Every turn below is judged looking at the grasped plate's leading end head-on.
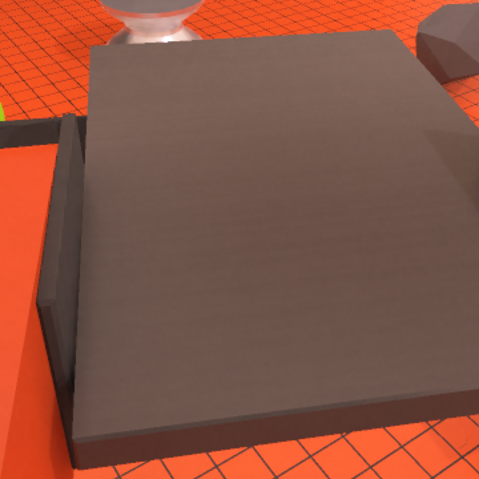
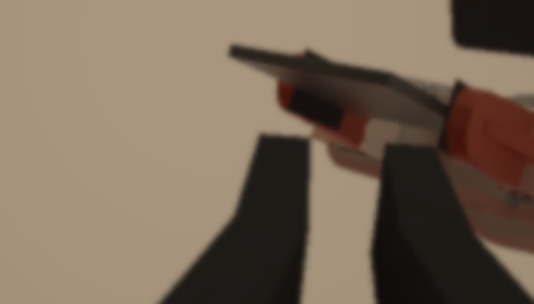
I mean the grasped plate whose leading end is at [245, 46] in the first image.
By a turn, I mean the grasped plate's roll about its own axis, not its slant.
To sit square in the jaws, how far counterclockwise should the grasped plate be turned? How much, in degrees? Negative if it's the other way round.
-1.6
